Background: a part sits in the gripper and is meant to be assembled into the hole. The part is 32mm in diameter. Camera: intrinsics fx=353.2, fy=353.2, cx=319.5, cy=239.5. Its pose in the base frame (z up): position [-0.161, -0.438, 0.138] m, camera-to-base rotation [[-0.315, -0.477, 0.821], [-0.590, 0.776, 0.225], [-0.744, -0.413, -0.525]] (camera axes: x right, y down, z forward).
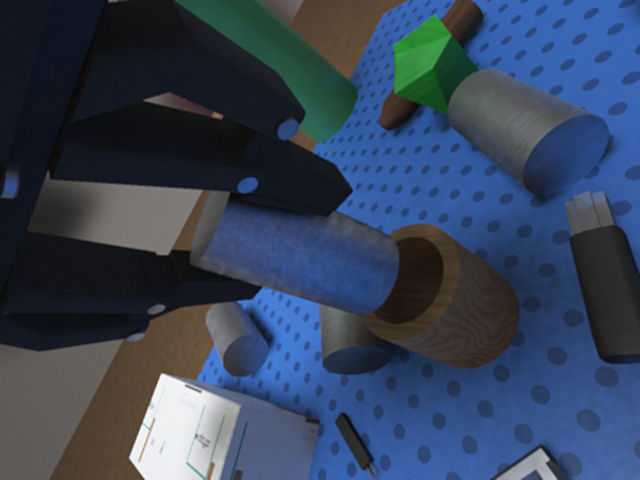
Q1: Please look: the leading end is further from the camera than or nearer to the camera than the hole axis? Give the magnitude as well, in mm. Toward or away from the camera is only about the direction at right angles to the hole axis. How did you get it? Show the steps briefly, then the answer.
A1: Leading end at (367, 272), hole at (402, 278)
Gap along the axis ≈ 9.0 mm
Pushed straight in, it lands at (383, 281)
Its miss has a component of 15.3 px further from the camera
Scale that way ≈ 1.94 px/mm
Offset = 15.3 / 1.94 = 7.9 mm
=> 7.9 mm further

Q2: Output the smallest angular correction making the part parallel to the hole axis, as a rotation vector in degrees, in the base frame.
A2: [7, -2, 0]

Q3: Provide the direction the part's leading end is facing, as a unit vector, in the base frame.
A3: [-0.04, -0.13, -0.99]

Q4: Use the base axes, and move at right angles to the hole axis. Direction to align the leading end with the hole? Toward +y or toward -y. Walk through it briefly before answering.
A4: Move toward the bottom of the picture ≈ -4.1 mm, along [-0.26, 0.96, 0.00]
Move further from the camera ≈ -7.9 mm, along [0.96, 0.26, 0.00]
y: -4.1 × 0.96 + -7.9 × 0.26 = -6.0 mm
=> -y

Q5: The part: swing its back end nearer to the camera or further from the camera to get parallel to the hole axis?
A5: nearer

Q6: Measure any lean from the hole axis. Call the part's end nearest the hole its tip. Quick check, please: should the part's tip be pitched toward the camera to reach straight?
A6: No

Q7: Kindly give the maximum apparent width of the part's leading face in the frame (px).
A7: 87

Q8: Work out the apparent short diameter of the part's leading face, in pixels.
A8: 52

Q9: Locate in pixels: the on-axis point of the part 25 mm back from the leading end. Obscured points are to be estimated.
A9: (311, 251)

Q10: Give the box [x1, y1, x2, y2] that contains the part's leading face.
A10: [341, 231, 399, 315]

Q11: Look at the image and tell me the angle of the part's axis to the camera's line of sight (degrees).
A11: 54

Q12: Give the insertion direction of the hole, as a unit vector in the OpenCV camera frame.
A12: [0.74, 0.41, 0.53]

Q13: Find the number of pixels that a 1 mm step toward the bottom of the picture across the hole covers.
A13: 2.7

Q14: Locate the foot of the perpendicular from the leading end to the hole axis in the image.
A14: (386, 269)
